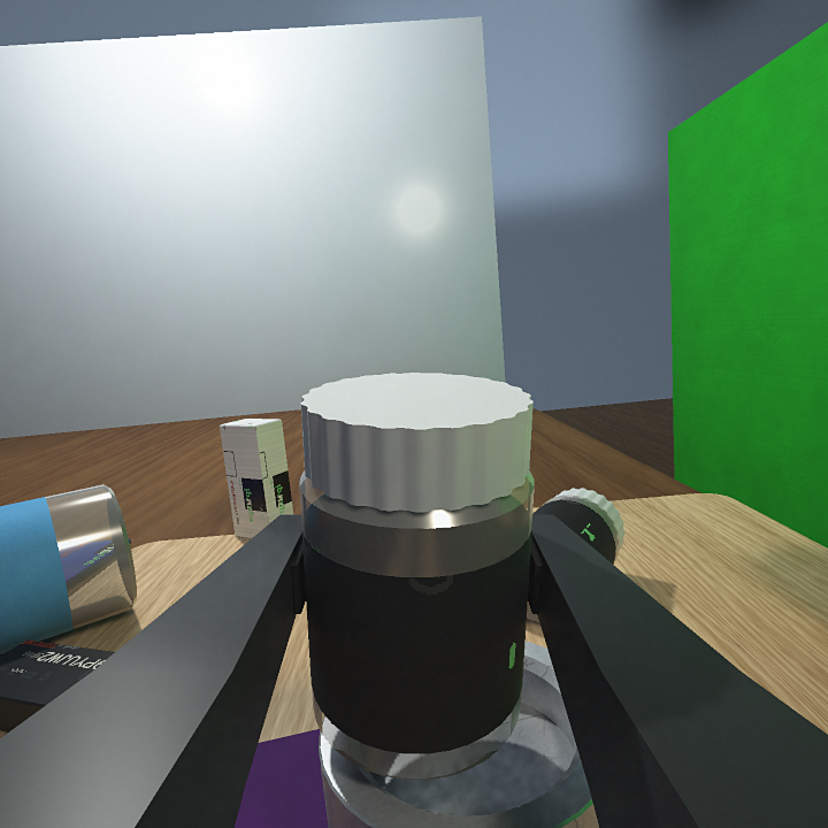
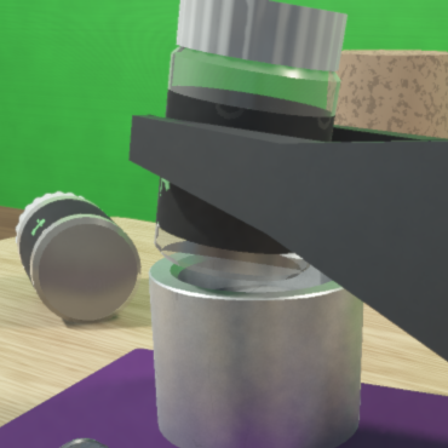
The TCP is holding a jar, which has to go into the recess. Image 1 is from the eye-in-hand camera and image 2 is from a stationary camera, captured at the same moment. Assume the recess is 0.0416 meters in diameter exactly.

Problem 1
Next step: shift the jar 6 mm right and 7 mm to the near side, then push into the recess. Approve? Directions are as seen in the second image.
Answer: Not yet. That move goes the wrong way. Swing the jar's top 9° left, pivoting on its bottom. Shift the jar 6 mm right and 7 mm to the far side. Then guide it straight in.
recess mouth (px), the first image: (465, 713)
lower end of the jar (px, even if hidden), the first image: (416, 695)
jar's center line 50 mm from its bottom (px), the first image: (416, 452)
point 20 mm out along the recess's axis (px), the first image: (457, 617)
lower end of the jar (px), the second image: (232, 259)
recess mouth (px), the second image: (257, 267)
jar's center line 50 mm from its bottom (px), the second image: (259, 47)
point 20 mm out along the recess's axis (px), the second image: (256, 189)
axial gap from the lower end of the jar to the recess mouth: 4 mm
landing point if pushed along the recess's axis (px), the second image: (232, 274)
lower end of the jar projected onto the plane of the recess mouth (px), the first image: (418, 713)
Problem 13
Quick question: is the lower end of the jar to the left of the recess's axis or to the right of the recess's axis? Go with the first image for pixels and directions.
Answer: left
